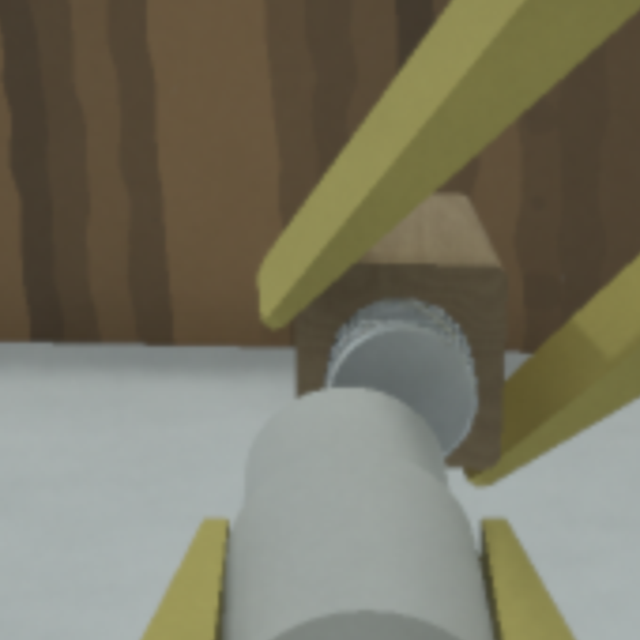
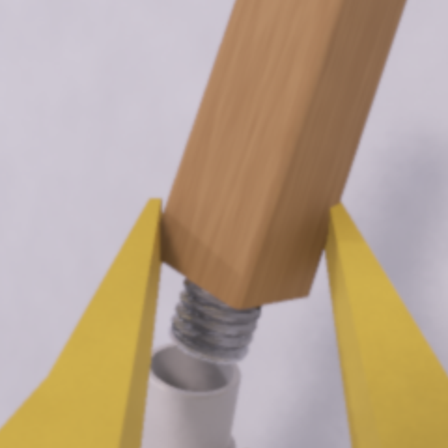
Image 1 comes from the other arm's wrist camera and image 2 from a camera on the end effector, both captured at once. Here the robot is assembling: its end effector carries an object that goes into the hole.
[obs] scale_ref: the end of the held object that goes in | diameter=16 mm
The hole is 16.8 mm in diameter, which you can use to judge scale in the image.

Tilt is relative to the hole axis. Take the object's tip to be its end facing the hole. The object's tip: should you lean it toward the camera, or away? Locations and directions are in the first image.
away
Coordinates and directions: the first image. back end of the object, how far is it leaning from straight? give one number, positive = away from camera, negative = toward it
+11°
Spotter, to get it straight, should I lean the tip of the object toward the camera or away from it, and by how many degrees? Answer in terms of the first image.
Away from the camera, 11°
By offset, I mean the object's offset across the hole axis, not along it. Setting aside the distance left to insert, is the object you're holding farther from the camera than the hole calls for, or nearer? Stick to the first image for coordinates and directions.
Nearer
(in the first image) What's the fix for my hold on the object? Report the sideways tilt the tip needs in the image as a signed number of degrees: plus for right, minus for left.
2°
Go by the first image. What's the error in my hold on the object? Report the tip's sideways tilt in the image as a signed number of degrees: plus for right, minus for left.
-2°
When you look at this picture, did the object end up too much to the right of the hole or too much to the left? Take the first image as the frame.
right
